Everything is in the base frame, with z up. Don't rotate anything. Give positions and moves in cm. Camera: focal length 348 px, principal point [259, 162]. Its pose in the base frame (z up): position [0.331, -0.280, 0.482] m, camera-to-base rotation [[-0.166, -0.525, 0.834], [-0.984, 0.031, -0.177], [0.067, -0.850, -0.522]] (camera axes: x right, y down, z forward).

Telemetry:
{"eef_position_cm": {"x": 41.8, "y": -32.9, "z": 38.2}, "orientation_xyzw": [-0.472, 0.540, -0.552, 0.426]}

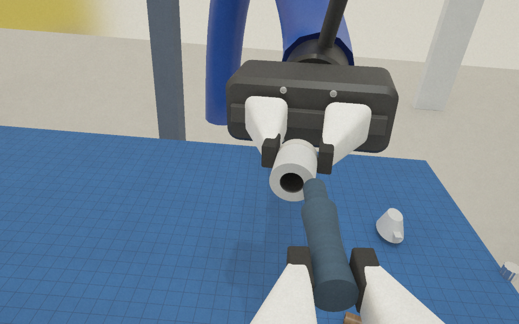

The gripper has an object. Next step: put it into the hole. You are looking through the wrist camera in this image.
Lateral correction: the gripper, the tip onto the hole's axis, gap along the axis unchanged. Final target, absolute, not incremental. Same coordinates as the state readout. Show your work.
Now at {"x": 41.8, "y": -32.9, "z": 38.2}
Move by {"x": 0.4, "y": 1.1, "z": -0.1}
x: 41.8 + 0.4 = 42.2
y: -32.9 + 1.1 = -31.8
z: 38.2 - 0.1 = 38.1
So: {"x": 42.2, "y": -31.8, "z": 38.1}
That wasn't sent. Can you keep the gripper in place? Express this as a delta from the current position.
{"x": 0.0, "y": 0.0, "z": 0.0}
